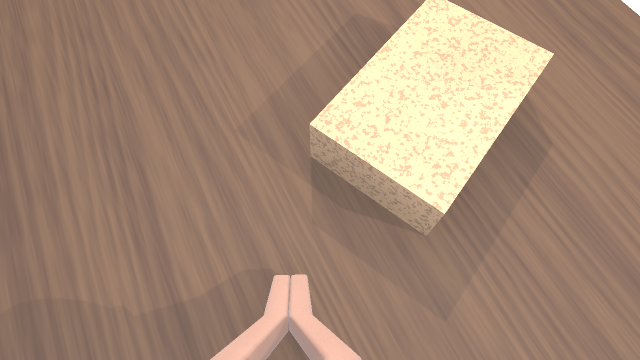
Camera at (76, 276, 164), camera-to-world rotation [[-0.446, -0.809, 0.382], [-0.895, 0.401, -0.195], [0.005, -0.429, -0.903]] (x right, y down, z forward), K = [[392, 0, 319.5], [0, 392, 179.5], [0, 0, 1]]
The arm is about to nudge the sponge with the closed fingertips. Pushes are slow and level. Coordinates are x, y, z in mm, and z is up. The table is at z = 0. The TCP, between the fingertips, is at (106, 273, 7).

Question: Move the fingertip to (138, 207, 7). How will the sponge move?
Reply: It slides along with almost no turn.
